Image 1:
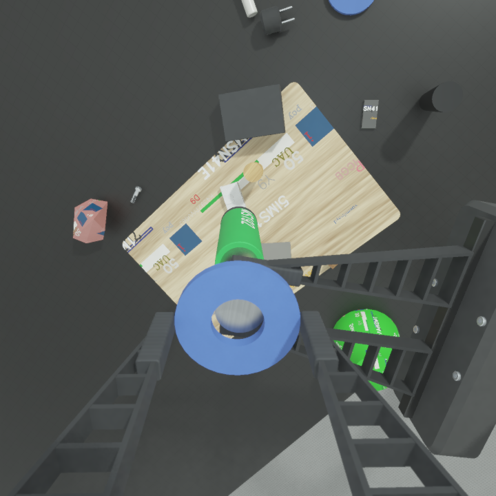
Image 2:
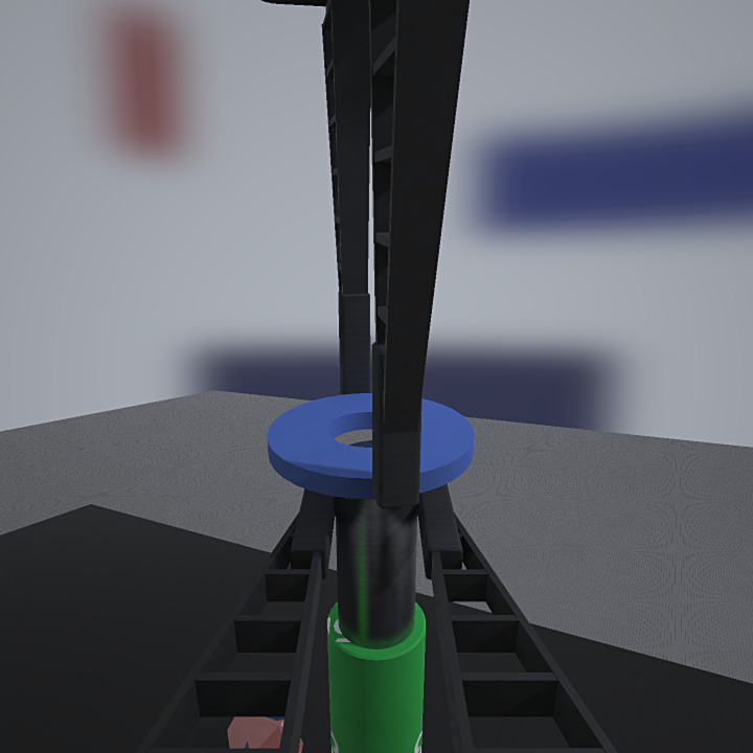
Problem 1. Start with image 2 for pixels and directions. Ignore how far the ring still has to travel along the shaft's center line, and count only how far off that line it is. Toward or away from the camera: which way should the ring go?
Toward the camera

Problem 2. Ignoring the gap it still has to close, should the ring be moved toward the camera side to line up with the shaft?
Yes

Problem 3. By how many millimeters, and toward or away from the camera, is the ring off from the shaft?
1.0 mm away from the camera.

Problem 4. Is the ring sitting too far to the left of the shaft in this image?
Yes

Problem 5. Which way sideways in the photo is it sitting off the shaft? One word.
left
